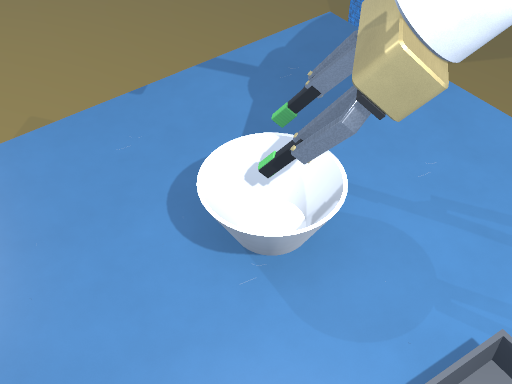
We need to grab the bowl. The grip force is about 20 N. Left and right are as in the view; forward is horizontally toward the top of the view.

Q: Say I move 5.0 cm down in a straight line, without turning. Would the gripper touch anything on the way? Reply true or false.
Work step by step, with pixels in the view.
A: Path of the gripper's tip: [271, 144] to [270, 186]
Height above the table: 4.4 cm to -0.6 cm
After 3.7 cm, a finger hits the bowl at [270, 203].
Answer: true
